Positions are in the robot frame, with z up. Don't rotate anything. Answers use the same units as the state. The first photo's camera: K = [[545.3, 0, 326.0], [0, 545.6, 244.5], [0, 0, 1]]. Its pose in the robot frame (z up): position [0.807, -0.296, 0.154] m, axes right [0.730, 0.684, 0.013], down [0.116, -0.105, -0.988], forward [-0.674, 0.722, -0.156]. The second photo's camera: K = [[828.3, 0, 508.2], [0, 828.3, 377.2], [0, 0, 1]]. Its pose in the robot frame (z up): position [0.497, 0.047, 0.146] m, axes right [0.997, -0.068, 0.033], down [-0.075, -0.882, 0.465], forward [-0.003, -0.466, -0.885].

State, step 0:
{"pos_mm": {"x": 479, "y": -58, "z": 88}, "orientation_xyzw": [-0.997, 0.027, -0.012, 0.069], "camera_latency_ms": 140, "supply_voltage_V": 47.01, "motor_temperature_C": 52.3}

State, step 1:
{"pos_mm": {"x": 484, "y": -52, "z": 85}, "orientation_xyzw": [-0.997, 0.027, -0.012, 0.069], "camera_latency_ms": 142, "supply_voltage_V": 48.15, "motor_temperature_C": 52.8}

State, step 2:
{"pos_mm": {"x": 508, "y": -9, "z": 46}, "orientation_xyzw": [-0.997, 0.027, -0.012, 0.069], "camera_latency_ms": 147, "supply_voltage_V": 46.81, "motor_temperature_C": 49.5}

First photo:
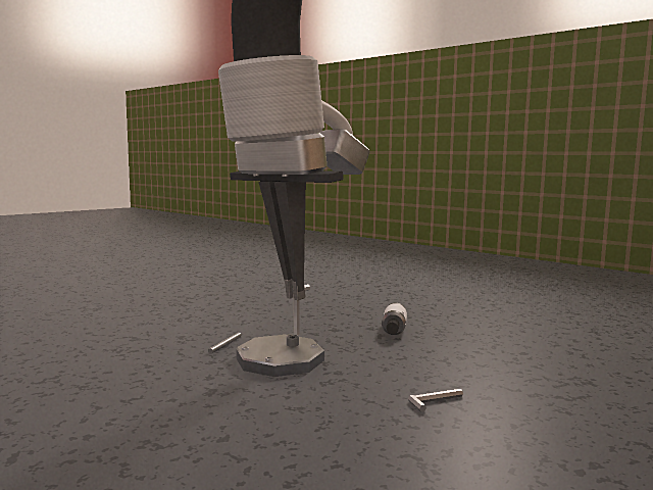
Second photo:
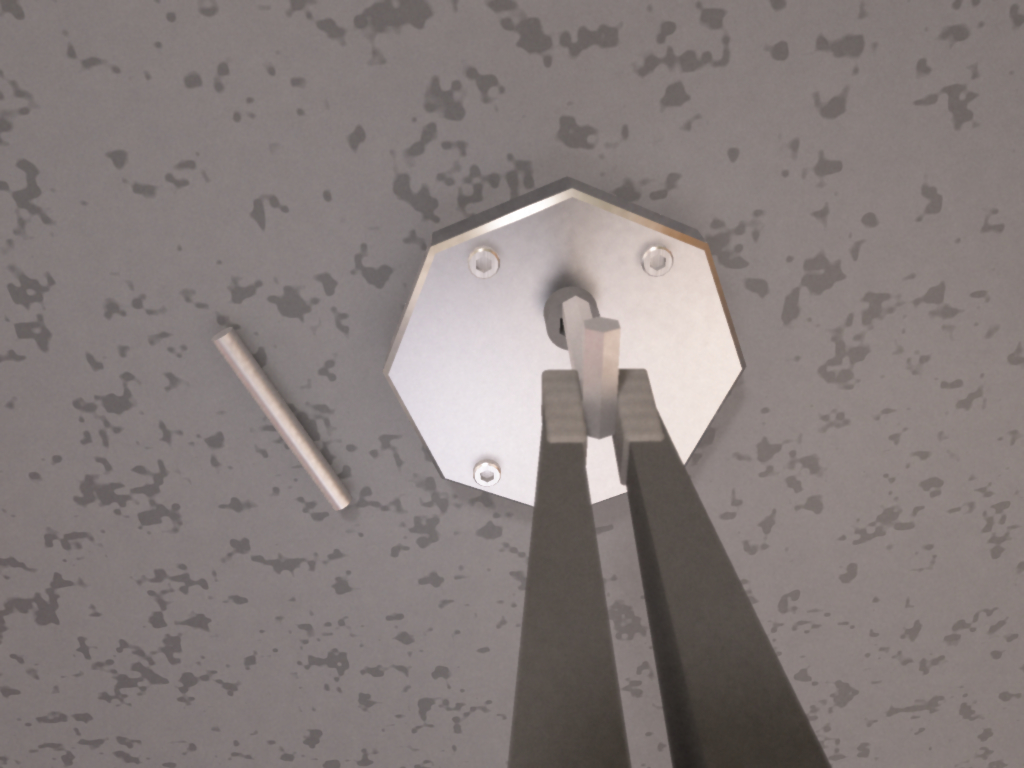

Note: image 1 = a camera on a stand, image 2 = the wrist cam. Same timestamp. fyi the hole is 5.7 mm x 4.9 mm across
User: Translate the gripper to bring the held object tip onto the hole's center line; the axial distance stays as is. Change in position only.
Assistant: {"x": 0, "y": -4, "z": 0}
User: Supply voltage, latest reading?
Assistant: 46.81 V
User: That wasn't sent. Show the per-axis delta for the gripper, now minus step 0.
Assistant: {"x": 29, "y": 49, "z": -42}
